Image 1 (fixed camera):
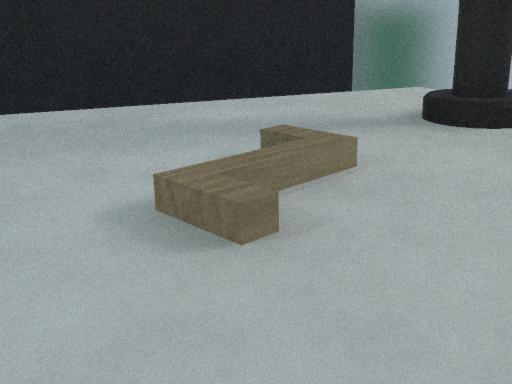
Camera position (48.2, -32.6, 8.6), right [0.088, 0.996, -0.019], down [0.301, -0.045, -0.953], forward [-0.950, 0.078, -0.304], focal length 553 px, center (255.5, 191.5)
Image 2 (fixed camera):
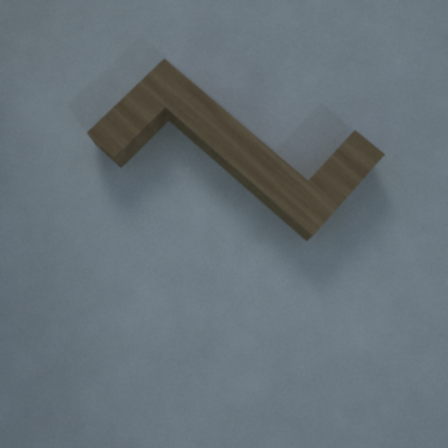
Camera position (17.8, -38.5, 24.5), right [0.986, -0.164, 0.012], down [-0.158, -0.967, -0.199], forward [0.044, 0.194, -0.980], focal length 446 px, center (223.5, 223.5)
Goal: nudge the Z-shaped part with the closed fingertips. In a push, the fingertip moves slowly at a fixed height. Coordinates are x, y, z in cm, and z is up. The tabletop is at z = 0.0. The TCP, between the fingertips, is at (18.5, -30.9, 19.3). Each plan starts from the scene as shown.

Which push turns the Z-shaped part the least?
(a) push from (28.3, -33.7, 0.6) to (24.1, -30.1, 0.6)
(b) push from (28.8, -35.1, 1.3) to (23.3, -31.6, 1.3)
(b)

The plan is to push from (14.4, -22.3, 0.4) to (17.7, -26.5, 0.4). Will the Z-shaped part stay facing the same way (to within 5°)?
Yes.

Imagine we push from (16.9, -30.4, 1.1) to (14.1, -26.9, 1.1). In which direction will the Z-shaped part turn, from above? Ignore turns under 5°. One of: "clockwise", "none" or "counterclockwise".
clockwise

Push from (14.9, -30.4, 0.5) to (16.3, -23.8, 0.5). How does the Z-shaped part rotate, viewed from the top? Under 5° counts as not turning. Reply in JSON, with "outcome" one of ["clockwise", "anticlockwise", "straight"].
{"outcome": "clockwise"}

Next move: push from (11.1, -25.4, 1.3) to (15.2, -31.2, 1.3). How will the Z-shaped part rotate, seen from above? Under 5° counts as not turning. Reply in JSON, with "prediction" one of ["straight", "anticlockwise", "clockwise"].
{"prediction": "anticlockwise"}

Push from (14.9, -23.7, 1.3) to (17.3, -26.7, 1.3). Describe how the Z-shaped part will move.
It slides along with almost no turn.

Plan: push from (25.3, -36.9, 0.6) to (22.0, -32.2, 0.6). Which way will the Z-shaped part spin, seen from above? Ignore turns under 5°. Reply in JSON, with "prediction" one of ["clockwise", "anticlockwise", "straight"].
{"prediction": "straight"}

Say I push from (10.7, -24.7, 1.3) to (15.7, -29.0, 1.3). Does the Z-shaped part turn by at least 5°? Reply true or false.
true

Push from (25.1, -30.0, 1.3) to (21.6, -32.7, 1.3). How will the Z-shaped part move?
It slides, and turns clockwise by about 15° (seen from above).

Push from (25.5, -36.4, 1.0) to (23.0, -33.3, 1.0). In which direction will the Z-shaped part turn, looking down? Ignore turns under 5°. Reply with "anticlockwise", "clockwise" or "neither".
neither
